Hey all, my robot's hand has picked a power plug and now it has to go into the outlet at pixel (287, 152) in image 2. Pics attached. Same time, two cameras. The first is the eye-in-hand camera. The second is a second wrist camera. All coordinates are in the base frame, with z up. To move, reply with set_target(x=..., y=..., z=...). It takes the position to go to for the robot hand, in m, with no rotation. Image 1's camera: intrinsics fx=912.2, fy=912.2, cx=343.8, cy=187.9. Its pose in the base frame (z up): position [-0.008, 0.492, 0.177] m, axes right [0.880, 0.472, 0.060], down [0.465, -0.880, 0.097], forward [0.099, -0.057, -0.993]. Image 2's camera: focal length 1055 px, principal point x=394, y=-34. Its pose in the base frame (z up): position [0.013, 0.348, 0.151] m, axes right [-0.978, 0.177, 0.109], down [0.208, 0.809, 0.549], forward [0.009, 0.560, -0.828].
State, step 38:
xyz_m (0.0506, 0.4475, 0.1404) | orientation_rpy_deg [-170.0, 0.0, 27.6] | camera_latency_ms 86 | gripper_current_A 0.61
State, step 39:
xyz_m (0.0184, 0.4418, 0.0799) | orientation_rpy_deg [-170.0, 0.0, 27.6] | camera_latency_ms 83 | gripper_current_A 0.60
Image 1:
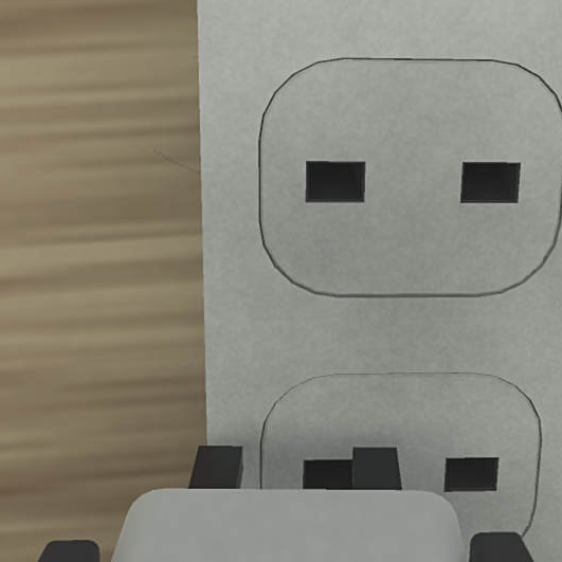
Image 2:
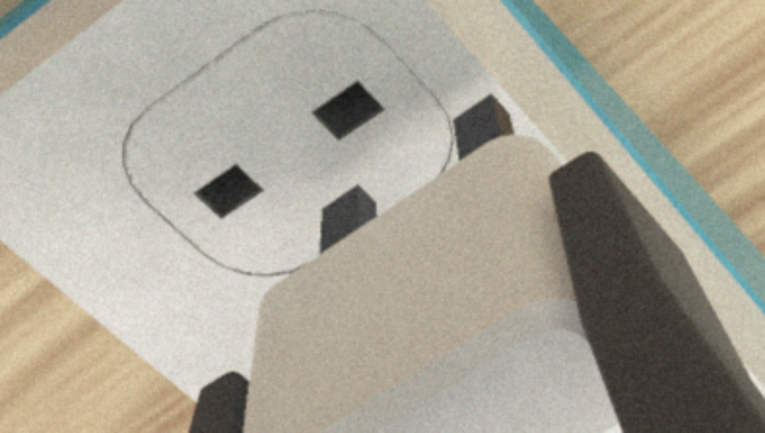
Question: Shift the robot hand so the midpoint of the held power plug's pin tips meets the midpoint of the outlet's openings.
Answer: set_target(x=0.0357, y=0.4434, z=0.0717)

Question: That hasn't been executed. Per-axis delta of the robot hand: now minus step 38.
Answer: (-0.0322, -0.0057, -0.0605)

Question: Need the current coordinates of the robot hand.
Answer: (0.0184, 0.4418, 0.0799)

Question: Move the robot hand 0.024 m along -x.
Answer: set_target(x=-0.0056, y=0.4418, z=0.0799)
